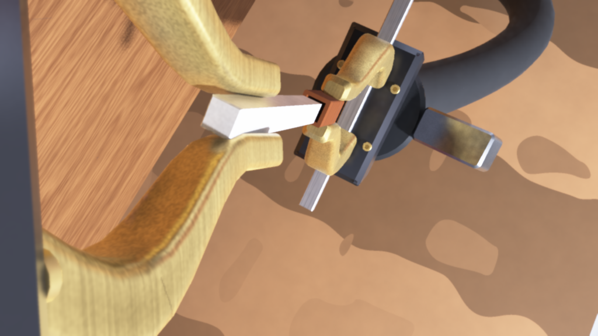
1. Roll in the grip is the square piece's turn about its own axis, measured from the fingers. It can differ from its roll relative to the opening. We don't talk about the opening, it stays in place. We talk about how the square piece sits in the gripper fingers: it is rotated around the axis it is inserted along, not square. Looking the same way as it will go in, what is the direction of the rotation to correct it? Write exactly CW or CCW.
CCW

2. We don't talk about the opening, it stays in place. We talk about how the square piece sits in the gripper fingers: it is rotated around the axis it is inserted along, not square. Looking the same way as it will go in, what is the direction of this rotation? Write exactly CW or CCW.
CW

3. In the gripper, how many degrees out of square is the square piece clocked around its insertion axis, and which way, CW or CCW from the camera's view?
28° CW
